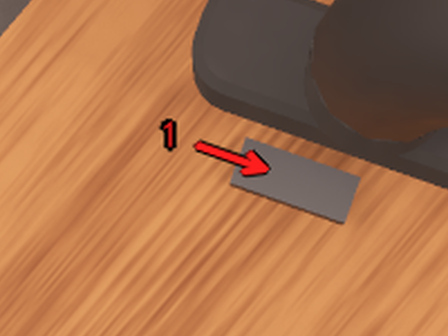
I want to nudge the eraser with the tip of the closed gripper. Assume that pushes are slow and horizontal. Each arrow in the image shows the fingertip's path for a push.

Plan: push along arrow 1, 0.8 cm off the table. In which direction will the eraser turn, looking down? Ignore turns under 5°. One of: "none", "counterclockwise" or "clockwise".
none
